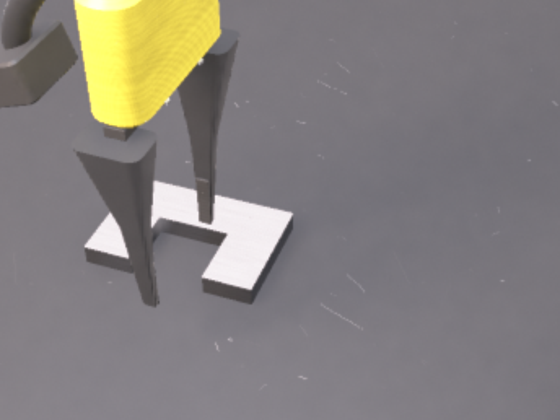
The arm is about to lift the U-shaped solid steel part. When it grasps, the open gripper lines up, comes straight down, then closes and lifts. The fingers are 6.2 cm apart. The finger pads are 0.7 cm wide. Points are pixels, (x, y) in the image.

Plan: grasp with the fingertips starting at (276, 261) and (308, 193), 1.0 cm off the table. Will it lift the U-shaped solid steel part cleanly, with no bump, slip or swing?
No
